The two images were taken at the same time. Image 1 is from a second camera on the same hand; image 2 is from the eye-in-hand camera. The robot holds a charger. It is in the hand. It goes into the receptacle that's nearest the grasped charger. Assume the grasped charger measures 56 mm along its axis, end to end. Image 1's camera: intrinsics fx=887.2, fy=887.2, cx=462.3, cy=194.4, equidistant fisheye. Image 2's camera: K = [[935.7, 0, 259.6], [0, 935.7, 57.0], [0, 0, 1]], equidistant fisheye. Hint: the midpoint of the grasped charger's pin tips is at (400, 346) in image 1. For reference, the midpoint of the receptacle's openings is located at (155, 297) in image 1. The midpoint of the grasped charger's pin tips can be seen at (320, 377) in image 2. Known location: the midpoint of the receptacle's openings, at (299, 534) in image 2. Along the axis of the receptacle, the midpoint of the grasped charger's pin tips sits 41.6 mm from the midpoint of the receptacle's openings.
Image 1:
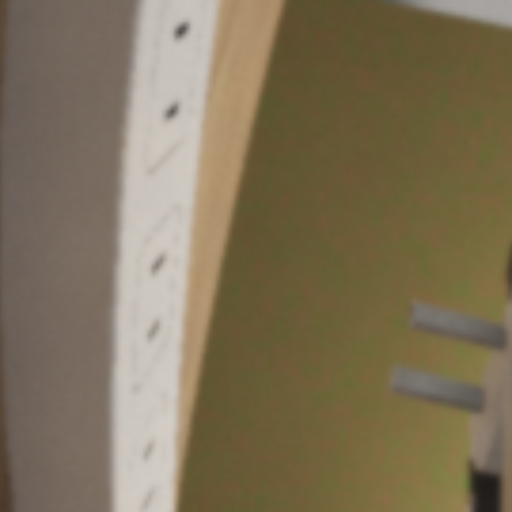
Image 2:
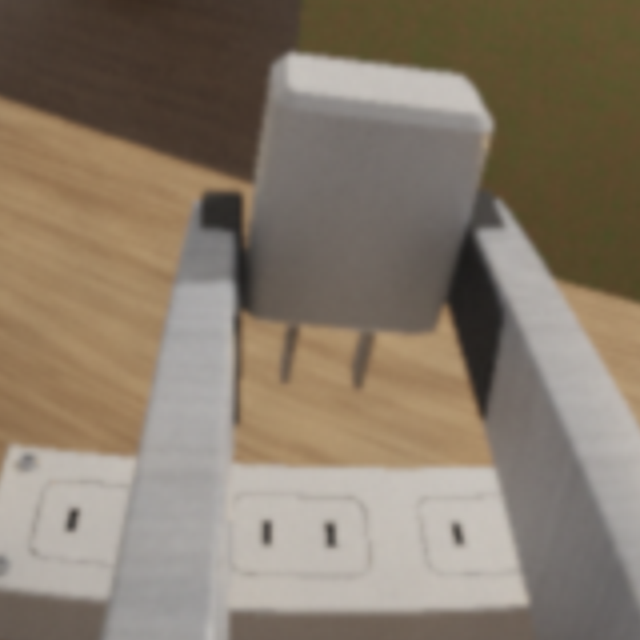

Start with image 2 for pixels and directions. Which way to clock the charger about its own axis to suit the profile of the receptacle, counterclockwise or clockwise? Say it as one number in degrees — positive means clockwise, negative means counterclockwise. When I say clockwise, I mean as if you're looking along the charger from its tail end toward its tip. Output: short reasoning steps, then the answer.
Across its tip, its midline runs from (279, 373) to (360, 380)
Matched to the receptacle, that would run from (279, 373) to (360, 380)
So it's rolled about 0°
So: 0

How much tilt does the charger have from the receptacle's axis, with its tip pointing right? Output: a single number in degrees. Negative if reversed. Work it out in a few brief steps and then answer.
Tip at (320, 377)
50 mm back along its center line: (375, 117)
If it were straight, that would be at (351, 115)
The difference has a component of 24.3 px right
At about 6.72 px/mm, that's 24.3 / 6.72 = 3.6 mm
Its tail end leans asin(3.6 / 50) = 4° that way, so its tip points left
So: -4
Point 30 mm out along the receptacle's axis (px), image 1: (330, 335)
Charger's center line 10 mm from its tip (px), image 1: (458, 361)
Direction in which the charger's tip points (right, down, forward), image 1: [-0.96, -0.26, -0.09]
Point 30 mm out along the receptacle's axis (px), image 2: (313, 428)
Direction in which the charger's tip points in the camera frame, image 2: [-0.14, 0.93, 0.35]
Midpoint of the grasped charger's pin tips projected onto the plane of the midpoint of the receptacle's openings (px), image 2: (299, 531)
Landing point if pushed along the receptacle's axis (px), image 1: (157, 295)

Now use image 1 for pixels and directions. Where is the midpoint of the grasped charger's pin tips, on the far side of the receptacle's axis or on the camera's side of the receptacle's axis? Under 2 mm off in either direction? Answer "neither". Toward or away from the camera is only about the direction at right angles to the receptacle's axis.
neither

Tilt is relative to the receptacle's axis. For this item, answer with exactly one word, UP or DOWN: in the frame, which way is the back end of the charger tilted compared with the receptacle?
DOWN

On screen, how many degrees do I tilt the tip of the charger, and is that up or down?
4°, down
